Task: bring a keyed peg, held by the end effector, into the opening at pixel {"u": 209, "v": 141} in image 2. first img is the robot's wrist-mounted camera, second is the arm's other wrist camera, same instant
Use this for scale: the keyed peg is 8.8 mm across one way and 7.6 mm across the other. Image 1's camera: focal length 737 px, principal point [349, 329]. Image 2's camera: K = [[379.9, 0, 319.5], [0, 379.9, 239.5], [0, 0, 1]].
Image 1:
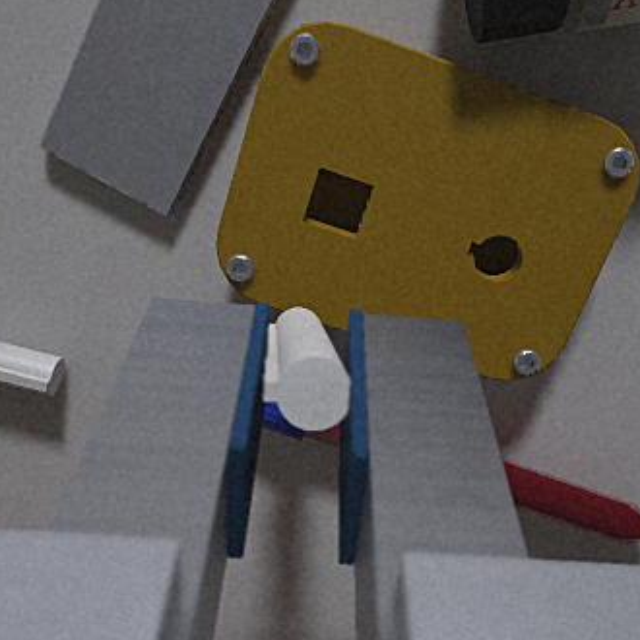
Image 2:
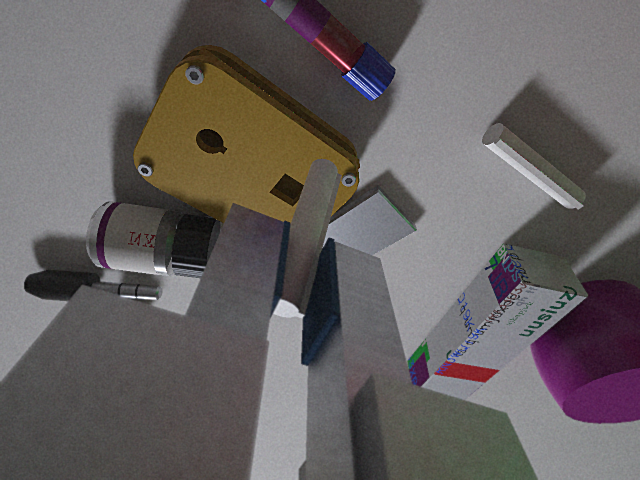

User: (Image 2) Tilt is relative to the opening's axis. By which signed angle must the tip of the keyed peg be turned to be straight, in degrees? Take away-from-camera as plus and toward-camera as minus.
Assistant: +12°
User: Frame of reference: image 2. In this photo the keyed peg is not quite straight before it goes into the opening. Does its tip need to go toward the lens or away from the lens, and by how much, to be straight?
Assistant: Away from the lens, 12°
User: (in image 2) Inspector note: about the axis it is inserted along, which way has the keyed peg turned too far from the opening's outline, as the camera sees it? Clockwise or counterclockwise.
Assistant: counterclockwise
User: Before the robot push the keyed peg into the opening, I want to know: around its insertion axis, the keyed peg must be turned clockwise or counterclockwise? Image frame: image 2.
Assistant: Clockwise
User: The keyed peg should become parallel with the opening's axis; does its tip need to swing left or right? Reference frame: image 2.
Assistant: Left
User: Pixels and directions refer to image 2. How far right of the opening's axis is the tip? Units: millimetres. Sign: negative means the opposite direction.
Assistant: 32.9
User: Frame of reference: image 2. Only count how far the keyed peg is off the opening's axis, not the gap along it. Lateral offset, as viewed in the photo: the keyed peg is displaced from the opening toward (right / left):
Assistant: Right
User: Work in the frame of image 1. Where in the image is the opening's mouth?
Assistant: [498, 258]
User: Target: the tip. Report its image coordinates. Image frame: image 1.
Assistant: [298, 331]
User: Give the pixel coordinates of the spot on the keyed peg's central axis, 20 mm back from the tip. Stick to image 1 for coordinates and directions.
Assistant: [304, 353]
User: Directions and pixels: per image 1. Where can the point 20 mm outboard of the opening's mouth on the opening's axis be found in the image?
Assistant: [522, 294]
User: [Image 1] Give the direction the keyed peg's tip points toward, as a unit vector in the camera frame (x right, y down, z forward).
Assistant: [-0.11, -0.14, 0.98]
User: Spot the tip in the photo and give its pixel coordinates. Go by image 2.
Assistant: [324, 169]
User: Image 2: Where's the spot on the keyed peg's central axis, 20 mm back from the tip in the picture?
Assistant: [307, 223]
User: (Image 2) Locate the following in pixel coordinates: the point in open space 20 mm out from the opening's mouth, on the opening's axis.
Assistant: [191, 179]
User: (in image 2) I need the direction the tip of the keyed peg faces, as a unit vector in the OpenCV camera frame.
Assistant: [0.21, -0.77, 0.60]
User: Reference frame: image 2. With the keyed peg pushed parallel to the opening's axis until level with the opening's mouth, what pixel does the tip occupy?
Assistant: [324, 148]
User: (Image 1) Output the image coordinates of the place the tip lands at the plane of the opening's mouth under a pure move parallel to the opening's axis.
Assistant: [304, 308]
